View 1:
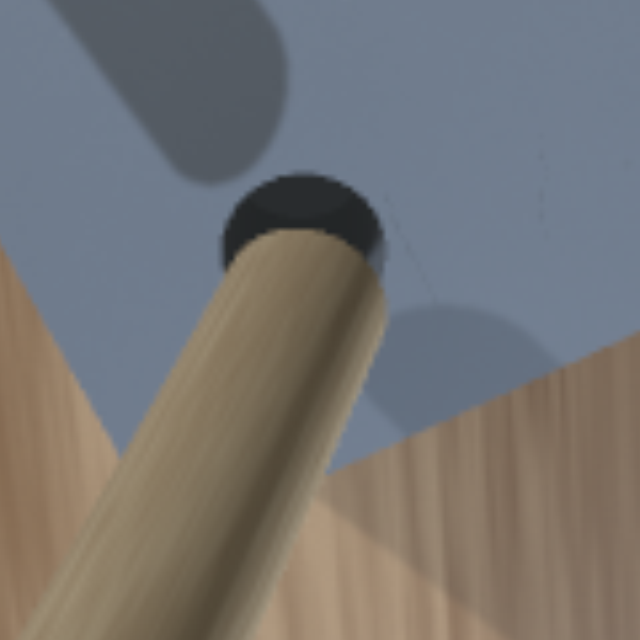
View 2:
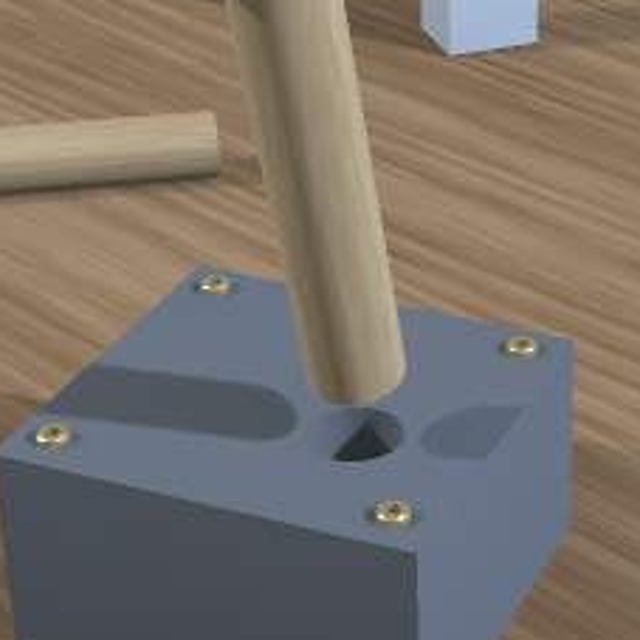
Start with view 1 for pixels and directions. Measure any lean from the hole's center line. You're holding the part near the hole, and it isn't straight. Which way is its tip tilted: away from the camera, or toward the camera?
toward
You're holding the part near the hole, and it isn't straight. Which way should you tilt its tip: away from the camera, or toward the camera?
away
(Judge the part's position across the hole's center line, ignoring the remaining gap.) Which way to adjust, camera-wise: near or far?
Near.
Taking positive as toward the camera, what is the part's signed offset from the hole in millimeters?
-0.7 mm
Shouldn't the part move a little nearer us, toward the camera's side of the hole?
Yes
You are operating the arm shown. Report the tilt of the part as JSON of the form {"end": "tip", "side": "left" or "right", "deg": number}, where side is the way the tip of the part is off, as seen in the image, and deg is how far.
{"end": "tip", "side": "right", "deg": 13}
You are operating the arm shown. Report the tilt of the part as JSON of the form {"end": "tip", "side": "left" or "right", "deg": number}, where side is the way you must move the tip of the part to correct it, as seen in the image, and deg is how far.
{"end": "tip", "side": "left", "deg": 13}
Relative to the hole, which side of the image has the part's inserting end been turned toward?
Right
